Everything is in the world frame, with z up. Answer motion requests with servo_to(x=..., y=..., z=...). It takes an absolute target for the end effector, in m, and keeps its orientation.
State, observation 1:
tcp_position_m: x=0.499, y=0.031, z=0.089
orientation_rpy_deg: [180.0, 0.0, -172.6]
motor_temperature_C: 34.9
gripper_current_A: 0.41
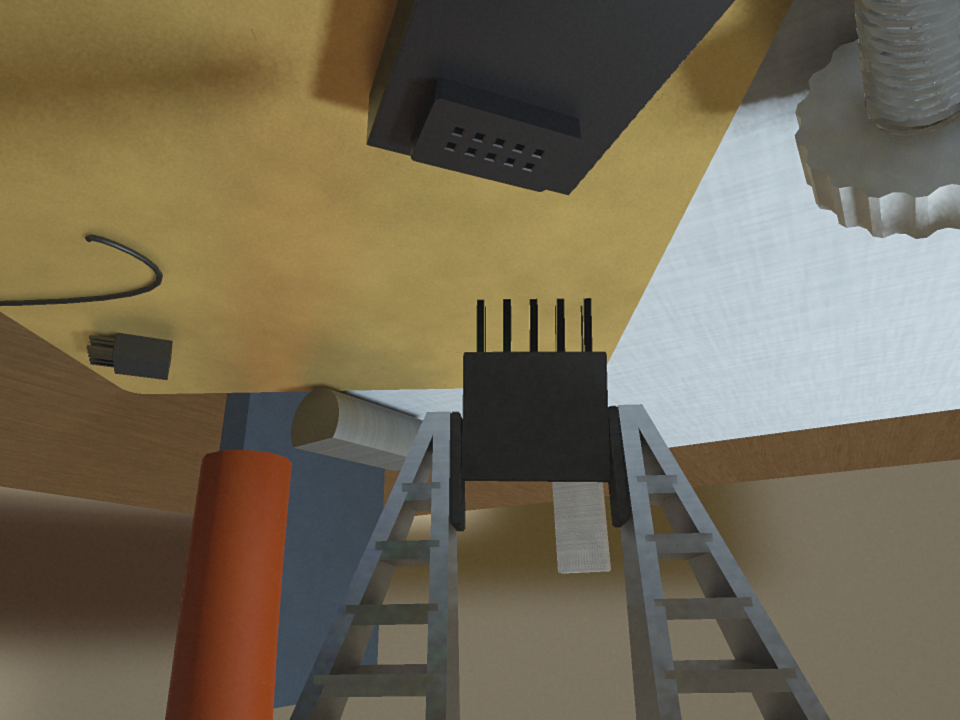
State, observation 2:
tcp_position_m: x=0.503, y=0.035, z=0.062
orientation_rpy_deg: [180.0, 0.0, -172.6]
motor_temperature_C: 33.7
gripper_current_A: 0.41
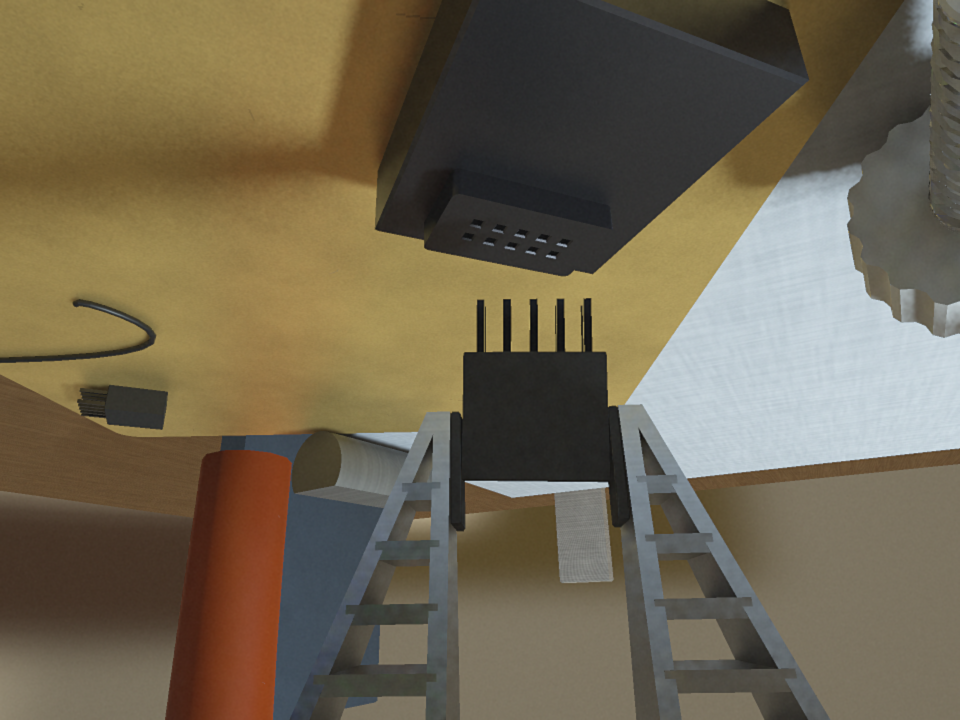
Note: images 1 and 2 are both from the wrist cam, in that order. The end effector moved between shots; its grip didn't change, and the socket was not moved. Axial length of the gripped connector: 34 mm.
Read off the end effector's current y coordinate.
0.035 m
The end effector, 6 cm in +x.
servo_to(x=0.563, y=0.035, z=0.062)
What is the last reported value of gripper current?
0.41 A
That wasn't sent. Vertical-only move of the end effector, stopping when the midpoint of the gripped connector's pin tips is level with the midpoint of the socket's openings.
servo_to(x=0.503, y=0.035, z=0.044)
